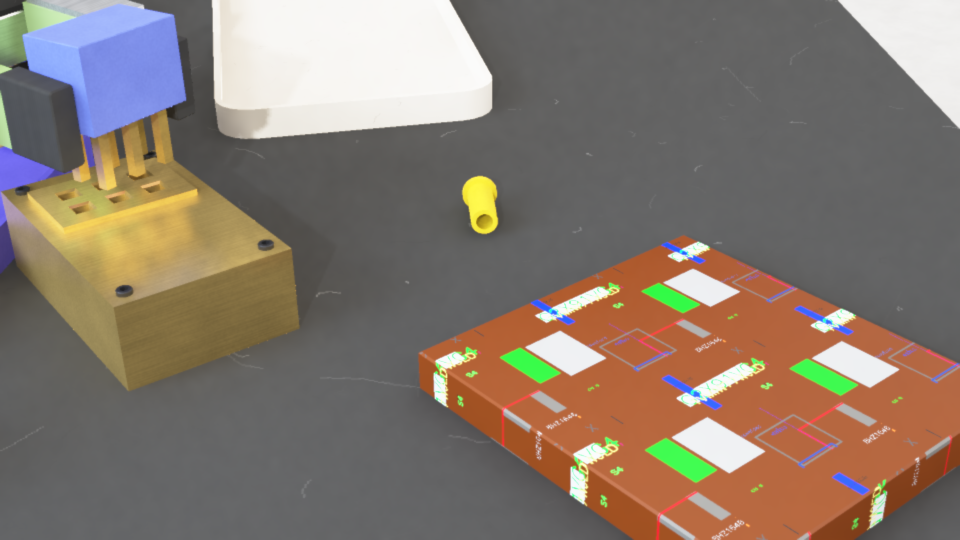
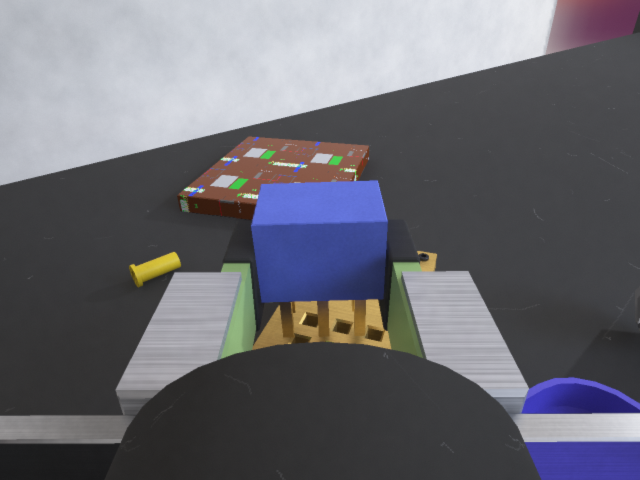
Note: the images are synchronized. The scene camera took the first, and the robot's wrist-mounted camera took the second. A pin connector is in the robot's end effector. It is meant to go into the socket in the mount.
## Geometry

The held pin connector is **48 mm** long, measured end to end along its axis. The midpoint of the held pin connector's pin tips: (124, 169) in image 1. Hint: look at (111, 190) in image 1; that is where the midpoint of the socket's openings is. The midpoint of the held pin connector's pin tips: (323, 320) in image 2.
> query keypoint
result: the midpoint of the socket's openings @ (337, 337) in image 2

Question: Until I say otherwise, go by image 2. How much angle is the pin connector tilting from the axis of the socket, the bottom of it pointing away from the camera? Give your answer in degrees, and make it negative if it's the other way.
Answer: +1
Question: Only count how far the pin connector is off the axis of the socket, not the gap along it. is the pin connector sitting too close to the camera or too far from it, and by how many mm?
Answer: too far from the camera, 2.2 mm
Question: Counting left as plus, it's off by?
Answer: 4.5 mm
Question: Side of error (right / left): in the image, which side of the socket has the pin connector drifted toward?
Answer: Left
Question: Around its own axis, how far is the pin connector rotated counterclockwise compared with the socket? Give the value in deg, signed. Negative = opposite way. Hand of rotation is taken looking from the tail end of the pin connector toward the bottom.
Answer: +19
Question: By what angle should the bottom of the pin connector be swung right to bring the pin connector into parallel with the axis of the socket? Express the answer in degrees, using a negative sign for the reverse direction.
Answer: -1
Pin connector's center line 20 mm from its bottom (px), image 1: (114, 110)
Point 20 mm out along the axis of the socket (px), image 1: (101, 132)
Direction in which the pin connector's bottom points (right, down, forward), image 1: [0.03, 0.88, 0.47]
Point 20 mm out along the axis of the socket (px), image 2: (336, 293)
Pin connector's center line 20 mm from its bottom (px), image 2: (322, 275)
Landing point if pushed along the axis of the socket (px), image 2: (324, 333)
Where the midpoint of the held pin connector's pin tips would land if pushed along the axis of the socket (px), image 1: (127, 187)
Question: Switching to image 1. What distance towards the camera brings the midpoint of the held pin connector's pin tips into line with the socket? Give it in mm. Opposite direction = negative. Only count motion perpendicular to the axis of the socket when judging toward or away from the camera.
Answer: +1.0
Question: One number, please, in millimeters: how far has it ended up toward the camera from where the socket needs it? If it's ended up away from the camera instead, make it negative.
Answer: -1.0 mm
